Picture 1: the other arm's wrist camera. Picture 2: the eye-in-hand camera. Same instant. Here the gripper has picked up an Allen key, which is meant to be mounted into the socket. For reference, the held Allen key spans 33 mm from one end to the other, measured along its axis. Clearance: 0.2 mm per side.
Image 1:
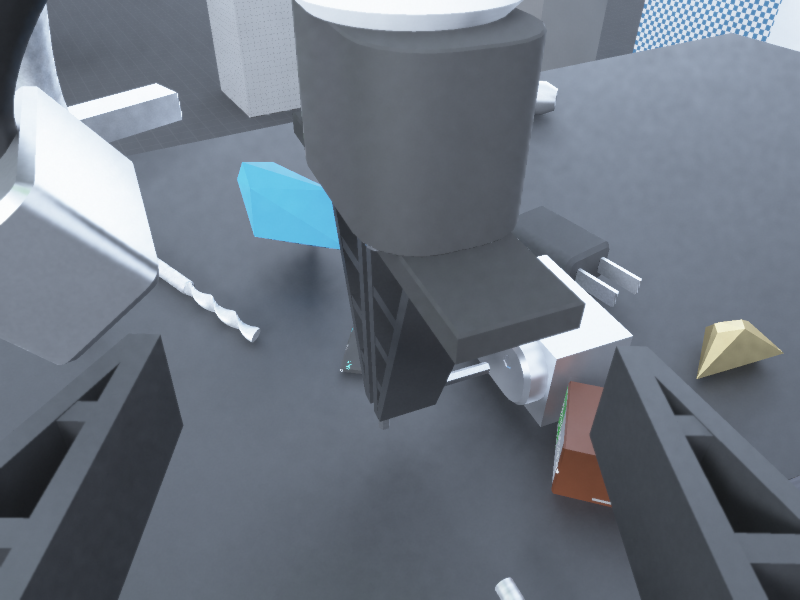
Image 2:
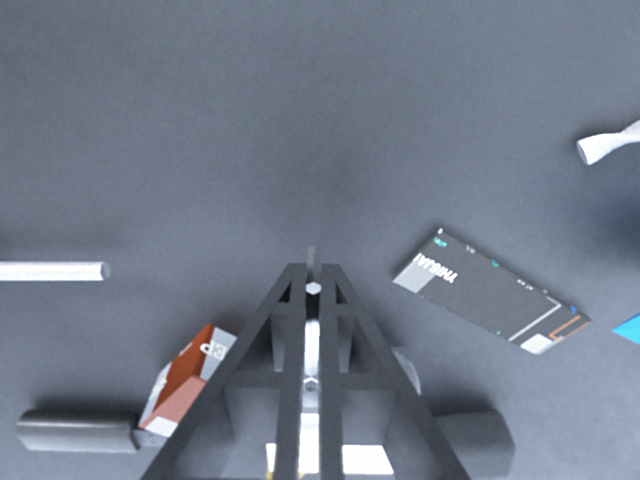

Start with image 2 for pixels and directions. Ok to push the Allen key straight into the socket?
Yes. It's lined up and straight, so push it straight in.
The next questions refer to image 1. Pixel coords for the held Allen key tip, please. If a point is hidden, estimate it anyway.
(487, 367)
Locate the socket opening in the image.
(507, 361)
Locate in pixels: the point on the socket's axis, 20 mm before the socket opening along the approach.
(442, 380)
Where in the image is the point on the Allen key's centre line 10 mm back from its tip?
(455, 376)
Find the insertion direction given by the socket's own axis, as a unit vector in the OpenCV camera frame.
[0.92, -0.23, 0.31]
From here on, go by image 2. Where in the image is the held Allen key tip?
(311, 371)
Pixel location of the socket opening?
(310, 385)
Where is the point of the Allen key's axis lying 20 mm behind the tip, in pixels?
(312, 318)
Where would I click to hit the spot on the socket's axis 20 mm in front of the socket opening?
(312, 336)
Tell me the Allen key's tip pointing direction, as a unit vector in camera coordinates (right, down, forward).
[-0.03, 0.81, 0.59]
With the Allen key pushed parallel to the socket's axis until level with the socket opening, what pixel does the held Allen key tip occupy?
(310, 384)
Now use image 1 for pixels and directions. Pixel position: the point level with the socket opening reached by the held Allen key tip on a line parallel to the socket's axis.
(507, 361)
